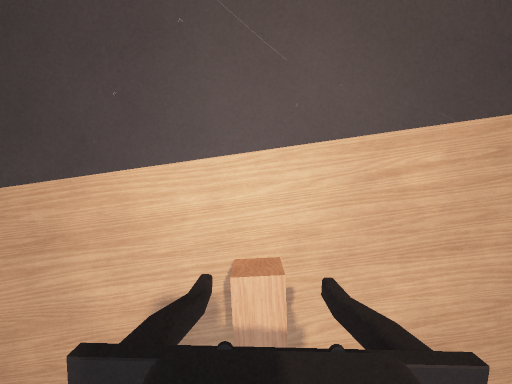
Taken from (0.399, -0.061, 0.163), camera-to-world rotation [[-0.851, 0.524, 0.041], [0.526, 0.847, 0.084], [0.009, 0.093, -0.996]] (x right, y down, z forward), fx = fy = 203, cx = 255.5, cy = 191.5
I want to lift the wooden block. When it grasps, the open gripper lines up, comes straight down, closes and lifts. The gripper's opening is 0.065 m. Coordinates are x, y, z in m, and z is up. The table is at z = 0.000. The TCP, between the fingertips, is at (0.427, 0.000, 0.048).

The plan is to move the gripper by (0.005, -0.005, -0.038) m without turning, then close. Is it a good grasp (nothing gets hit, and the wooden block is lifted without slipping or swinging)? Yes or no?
No

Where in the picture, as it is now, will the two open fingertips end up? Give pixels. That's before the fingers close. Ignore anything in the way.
(212, 256) and (296, 258)

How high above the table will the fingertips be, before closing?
0.011 m
